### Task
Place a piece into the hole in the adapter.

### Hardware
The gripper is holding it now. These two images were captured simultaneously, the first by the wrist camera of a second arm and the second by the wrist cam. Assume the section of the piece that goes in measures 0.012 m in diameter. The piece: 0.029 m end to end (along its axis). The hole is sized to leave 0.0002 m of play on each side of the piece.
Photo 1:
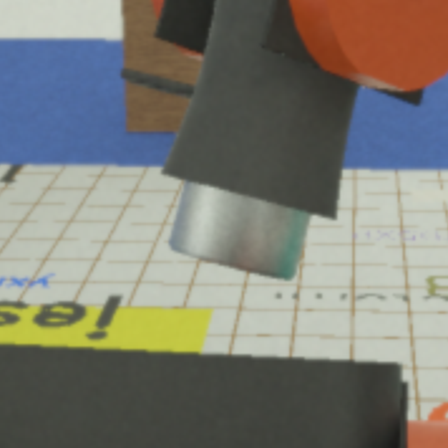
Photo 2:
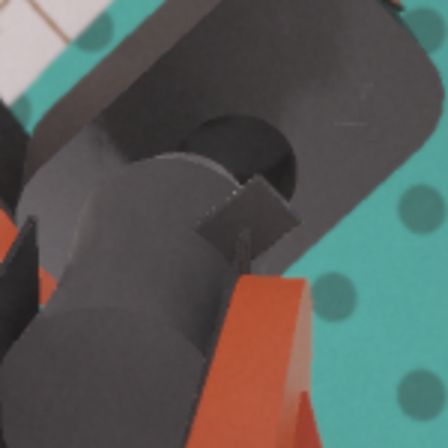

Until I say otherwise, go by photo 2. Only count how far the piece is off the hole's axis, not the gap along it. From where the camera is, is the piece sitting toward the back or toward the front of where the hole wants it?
front

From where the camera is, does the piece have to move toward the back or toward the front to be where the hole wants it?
back

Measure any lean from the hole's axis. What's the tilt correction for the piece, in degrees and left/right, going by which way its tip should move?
14° left
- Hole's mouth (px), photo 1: (193, 353)
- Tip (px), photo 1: (230, 264)
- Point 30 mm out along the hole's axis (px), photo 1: (215, 40)
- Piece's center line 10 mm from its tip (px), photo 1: (259, 157)
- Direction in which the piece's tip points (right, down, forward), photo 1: [-0.25, 0.96, -0.10]
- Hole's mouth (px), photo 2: (233, 175)
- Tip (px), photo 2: (184, 210)
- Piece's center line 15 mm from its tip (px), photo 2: (150, 303)
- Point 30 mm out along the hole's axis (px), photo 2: (266, 335)
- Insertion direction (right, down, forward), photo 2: [-0.13, -0.20, 0.97]
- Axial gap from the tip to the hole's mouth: 8 mm
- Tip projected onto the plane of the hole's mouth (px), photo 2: (180, 175)
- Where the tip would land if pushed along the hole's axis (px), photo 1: (225, 354)

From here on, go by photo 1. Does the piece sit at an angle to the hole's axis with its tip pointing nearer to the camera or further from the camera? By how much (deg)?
8° further

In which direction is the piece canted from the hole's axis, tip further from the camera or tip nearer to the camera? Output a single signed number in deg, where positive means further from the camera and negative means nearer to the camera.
8
